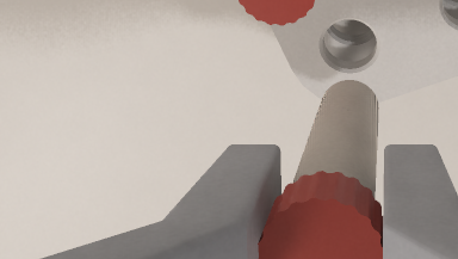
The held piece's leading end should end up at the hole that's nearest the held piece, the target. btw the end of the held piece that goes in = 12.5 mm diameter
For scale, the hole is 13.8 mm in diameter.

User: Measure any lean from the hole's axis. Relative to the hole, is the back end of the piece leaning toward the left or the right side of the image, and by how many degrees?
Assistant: Toward the left side, 2 degrees
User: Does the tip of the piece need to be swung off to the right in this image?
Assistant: No.
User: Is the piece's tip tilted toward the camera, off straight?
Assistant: No.
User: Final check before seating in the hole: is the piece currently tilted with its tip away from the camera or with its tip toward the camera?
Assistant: It is tilted with its tip 14° away from the camera.
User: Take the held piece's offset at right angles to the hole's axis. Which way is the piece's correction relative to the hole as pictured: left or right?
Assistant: Left
